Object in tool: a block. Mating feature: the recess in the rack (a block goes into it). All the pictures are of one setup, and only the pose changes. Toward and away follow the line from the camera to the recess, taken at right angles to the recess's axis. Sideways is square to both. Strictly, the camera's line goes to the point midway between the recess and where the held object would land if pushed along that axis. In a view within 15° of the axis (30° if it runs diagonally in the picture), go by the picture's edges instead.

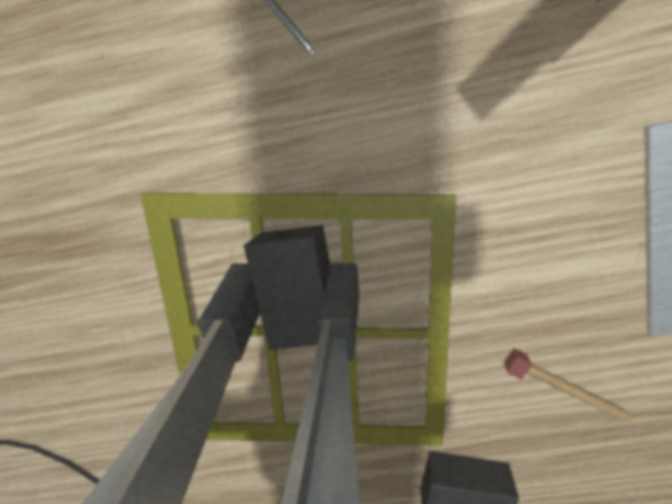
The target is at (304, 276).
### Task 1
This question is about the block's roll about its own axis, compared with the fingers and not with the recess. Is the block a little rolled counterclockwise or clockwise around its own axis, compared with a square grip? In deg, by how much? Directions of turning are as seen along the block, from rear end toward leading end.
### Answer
7.1° counterclockwise
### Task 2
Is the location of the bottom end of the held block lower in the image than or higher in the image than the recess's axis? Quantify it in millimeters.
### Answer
0.1 mm higher
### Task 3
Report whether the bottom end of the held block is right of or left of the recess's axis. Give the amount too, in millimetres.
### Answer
0.5 mm left
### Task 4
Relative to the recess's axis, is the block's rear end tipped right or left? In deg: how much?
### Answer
2.3° right
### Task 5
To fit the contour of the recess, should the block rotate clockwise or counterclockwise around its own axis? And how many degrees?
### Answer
7.1° clockwise

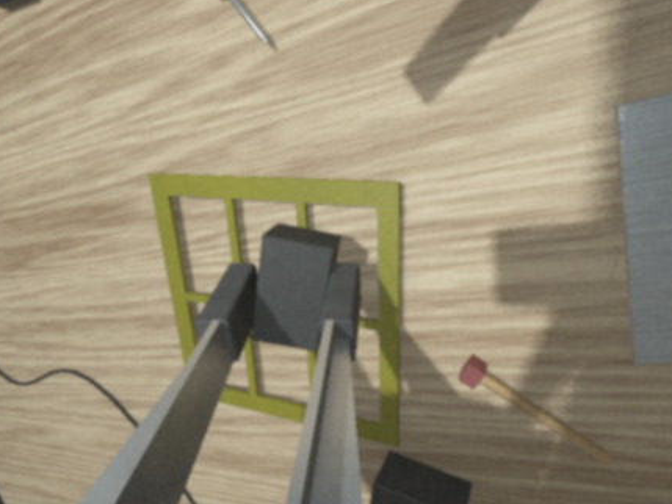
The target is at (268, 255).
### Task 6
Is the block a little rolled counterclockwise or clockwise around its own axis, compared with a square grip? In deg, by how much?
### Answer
11.6° clockwise
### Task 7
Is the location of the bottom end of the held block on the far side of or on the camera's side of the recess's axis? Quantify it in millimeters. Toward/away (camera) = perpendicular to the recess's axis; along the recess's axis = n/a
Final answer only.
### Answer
18.2 mm to the camera's side
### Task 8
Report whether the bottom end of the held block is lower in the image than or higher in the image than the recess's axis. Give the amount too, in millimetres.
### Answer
15.4 mm lower
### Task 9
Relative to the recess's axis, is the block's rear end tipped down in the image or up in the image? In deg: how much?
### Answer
8.8° down
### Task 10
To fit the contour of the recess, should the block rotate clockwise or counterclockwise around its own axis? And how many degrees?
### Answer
11.6° counterclockwise

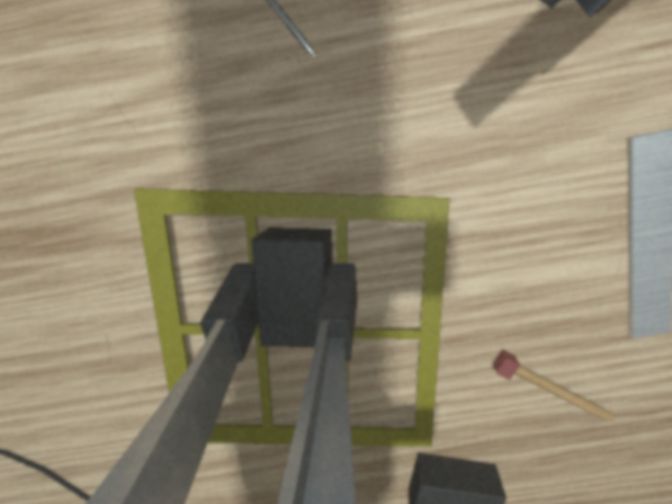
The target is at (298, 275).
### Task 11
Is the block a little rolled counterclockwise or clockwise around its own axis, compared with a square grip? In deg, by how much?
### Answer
1.7° clockwise
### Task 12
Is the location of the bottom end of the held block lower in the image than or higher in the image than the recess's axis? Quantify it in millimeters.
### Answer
0.1 mm lower
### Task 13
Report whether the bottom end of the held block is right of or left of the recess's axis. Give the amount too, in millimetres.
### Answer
2.4 mm right
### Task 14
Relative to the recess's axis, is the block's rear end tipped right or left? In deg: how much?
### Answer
0.2° left
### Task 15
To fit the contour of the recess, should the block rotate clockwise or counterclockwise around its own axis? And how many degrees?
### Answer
0.0°

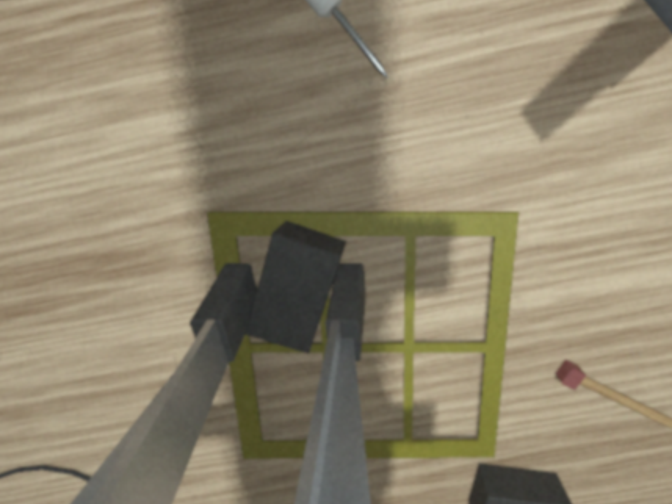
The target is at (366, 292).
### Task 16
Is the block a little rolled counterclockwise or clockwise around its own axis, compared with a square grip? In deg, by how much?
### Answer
20.1° clockwise
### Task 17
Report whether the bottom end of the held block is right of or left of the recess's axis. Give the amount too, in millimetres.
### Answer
28.4 mm left
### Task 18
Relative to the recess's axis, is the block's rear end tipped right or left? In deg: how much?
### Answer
1.3° right
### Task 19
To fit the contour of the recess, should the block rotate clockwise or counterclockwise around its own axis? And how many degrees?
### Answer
20.1° counterclockwise

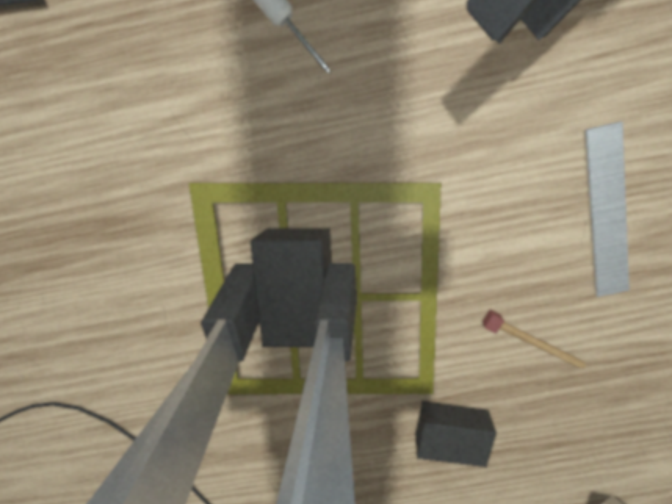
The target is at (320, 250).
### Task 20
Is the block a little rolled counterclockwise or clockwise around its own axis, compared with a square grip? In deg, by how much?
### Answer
0.0°
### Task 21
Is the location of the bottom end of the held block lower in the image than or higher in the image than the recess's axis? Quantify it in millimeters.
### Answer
0.0 mm
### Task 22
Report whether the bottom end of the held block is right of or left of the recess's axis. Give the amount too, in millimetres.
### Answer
0.0 mm
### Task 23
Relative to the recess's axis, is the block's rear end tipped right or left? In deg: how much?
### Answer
0.0°
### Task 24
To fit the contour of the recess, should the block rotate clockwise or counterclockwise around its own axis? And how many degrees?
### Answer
0.0°

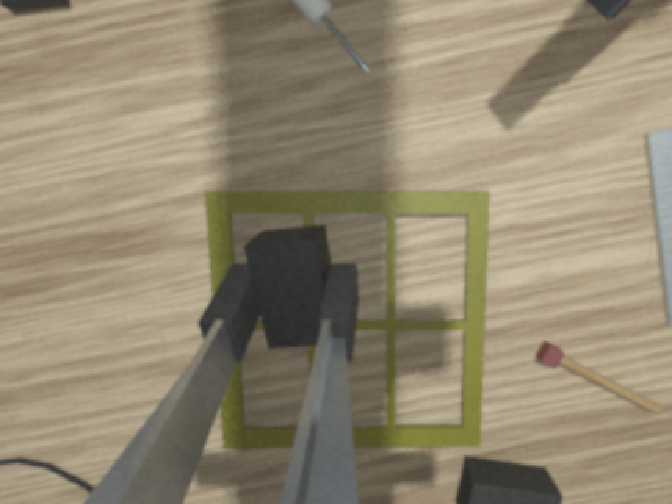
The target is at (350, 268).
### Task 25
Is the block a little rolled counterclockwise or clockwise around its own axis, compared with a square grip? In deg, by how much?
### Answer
5.4° counterclockwise
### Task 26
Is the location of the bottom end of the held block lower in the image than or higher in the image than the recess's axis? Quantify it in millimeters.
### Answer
1.1 mm lower
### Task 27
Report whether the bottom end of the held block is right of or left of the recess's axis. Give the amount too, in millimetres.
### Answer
18.8 mm left
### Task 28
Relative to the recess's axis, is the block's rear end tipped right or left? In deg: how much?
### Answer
1.0° left
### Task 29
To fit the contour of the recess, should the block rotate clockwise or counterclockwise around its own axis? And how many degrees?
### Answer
5.3° clockwise

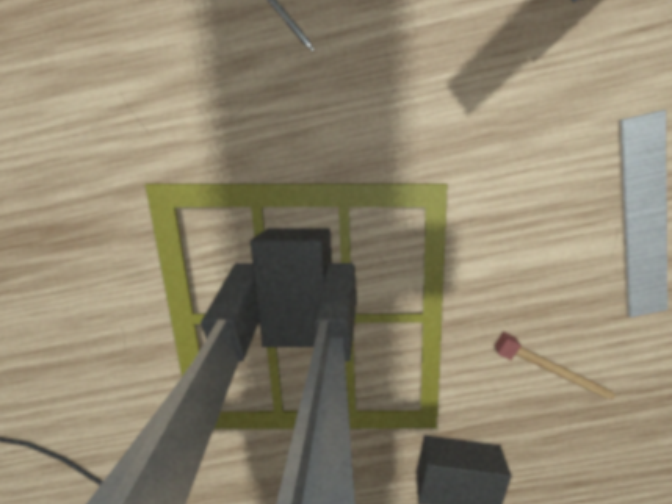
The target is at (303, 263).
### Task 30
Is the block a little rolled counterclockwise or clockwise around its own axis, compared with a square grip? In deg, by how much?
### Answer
0.0°
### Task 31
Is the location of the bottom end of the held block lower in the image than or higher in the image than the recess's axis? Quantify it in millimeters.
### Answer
3.1 mm lower
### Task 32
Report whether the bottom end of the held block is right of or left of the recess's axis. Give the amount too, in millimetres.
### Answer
1.5 mm right
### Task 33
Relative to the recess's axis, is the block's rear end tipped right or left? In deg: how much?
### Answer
0.2° left
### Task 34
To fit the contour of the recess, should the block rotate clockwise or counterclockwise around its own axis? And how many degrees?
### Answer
0.0°

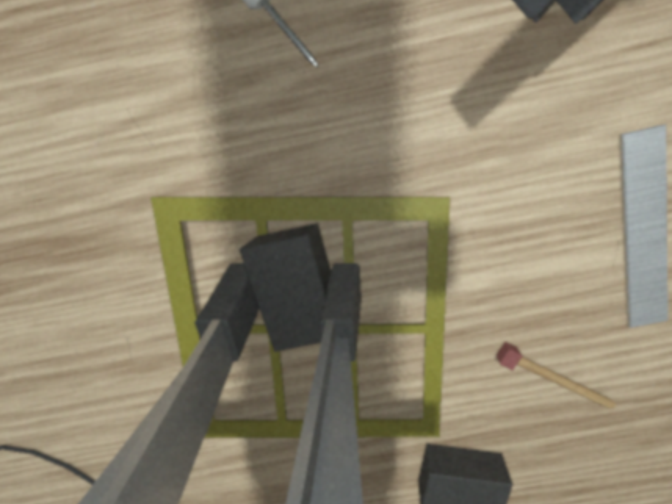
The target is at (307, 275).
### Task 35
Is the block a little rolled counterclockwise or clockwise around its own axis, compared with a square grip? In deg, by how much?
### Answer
12.0° counterclockwise
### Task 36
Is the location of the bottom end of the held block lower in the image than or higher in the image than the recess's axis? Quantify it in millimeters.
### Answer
2.7 mm higher
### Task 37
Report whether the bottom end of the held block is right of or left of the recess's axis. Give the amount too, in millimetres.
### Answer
0.0 mm
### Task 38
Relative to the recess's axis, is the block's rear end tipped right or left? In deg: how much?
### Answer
0.0°
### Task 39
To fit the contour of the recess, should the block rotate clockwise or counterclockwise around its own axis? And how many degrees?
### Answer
12.0° clockwise
